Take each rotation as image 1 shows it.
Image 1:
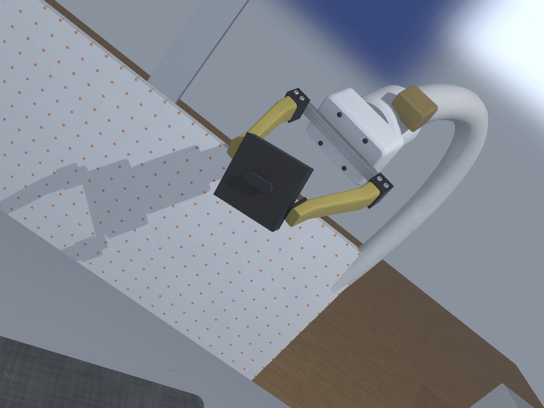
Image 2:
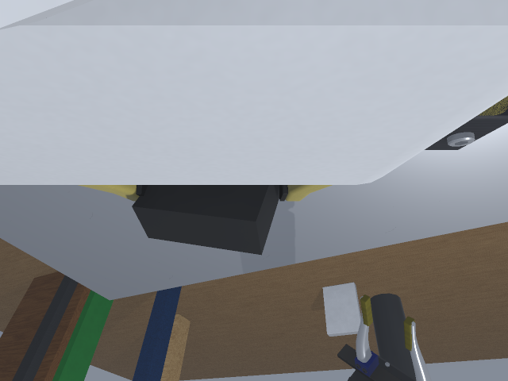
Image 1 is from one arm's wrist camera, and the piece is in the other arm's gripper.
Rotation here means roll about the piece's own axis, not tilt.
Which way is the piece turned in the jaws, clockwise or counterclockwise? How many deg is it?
16° counterclockwise
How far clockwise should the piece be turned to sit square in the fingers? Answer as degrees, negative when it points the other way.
+16
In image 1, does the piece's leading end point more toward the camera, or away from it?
toward
